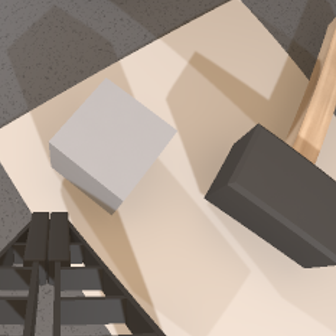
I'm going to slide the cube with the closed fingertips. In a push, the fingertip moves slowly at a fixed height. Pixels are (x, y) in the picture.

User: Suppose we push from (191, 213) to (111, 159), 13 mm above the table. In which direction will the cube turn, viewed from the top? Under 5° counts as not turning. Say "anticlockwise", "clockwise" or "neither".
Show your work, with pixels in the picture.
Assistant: In the picture, it goes mostly left.
The center of mass is at (109, 150). Projected to the push's height, it's at (107, 156).
The push's line passes through the center of mass.
Pushing left, through the center of mass, slides it with almost no turn.
Answer: neither
